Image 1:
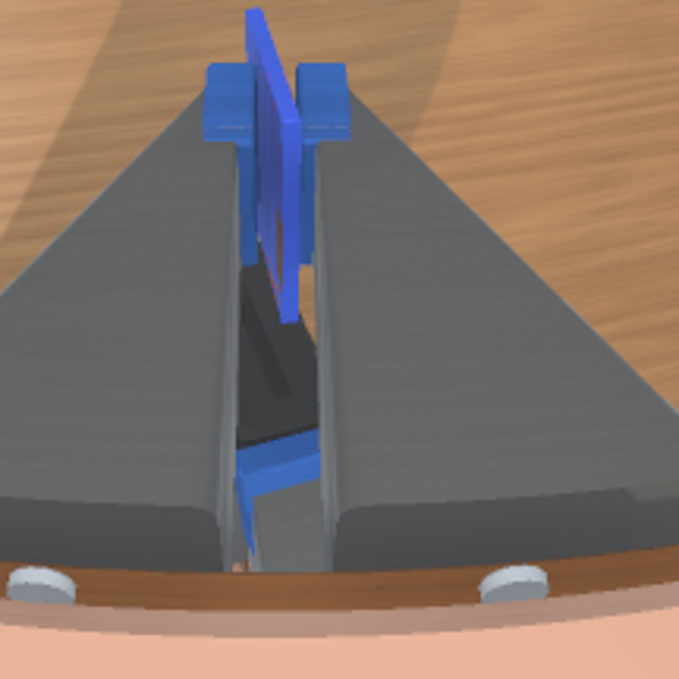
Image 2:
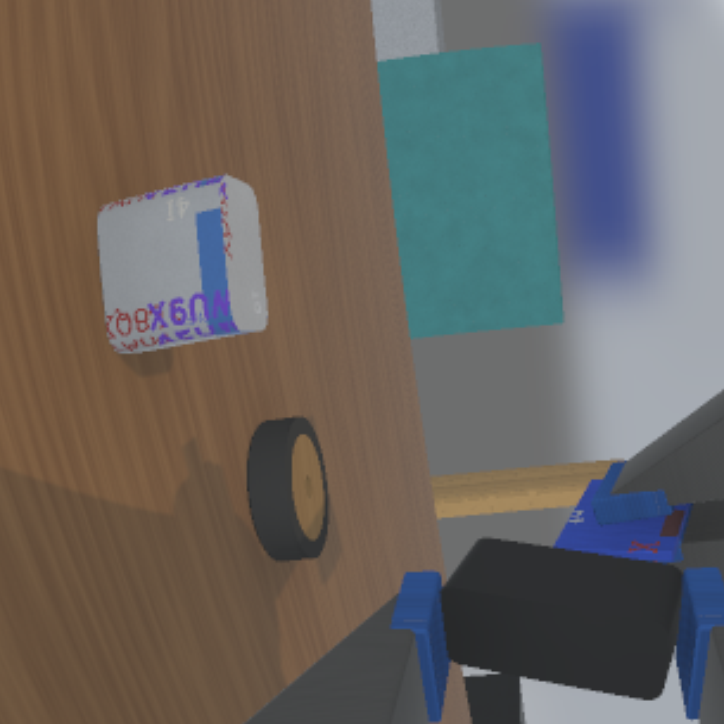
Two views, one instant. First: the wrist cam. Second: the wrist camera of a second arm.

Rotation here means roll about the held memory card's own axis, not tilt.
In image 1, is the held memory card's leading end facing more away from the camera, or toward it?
away
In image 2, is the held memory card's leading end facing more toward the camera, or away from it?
toward
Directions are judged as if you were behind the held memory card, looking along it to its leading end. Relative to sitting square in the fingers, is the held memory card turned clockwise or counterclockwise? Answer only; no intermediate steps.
counterclockwise
